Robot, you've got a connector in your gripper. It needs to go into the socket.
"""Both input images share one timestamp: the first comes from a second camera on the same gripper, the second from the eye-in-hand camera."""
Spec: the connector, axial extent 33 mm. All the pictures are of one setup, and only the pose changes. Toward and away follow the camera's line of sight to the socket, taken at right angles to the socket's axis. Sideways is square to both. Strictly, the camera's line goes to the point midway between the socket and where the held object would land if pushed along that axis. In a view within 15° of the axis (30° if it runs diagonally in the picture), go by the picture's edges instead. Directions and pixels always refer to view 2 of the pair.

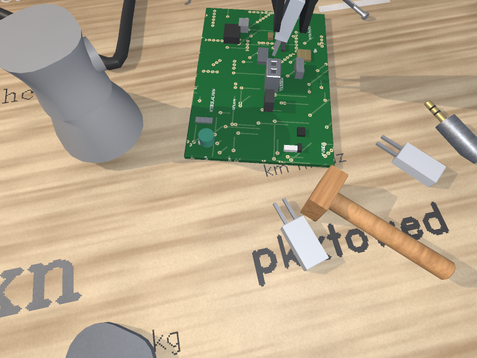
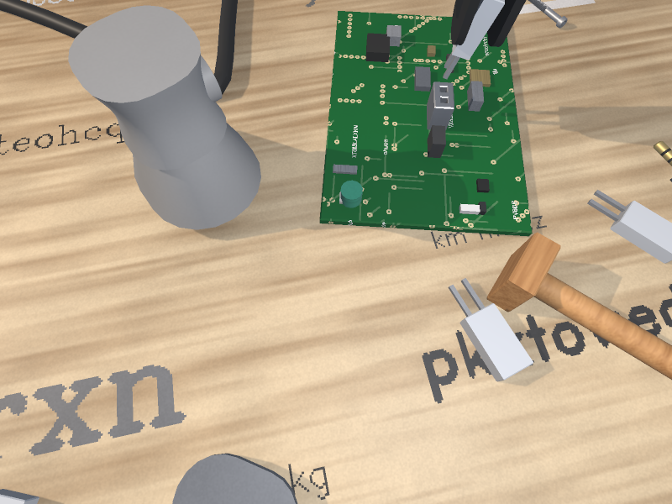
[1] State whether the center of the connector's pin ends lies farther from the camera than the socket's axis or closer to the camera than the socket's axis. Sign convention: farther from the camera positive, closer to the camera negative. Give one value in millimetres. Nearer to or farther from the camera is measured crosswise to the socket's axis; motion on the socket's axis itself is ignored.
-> 5

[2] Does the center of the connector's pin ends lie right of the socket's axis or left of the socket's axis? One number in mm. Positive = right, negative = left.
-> -2

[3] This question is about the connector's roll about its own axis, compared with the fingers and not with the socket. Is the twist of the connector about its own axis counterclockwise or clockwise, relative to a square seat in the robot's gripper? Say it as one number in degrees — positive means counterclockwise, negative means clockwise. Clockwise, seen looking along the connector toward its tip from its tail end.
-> -7
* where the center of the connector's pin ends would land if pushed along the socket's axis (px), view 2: (442, 83)
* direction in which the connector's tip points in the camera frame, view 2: [-0.21, 0.35, 0.91]
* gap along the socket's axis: 5 mm

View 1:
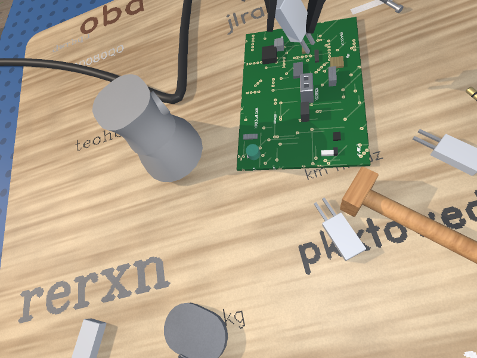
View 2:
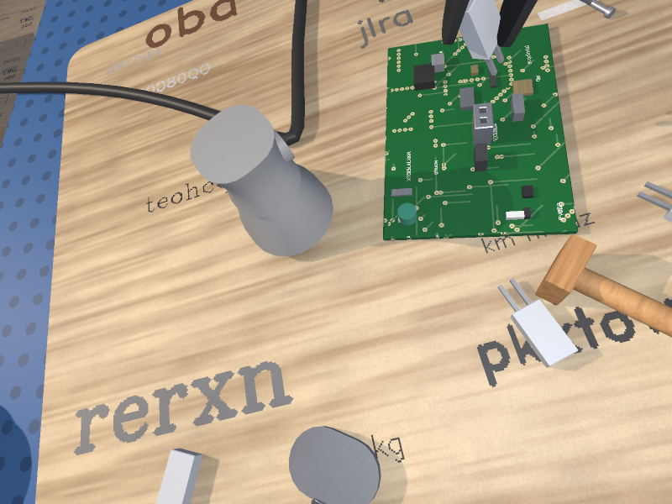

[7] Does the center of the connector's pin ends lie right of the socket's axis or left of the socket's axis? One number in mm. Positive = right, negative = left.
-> 3

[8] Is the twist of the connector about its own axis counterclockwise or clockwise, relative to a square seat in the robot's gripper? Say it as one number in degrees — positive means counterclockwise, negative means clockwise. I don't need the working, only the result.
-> -31
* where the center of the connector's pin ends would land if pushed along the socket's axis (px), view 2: (491, 114)
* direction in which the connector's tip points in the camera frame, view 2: [0.57, 0.30, 0.77]
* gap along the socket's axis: 26 mm

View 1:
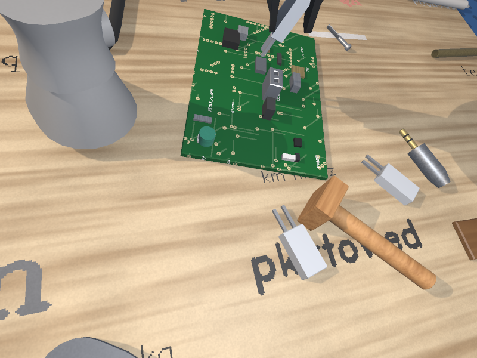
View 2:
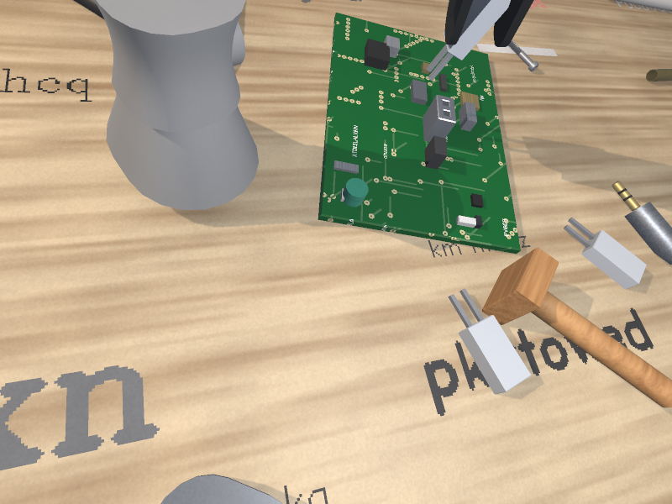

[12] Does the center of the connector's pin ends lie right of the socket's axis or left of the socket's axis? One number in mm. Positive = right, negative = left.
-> -12

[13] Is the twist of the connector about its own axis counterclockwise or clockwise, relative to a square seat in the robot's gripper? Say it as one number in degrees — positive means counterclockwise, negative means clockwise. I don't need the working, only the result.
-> 4
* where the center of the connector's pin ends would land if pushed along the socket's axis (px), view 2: (418, 93)
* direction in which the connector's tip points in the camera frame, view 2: [-0.49, 0.47, 0.73]
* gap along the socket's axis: 9 mm
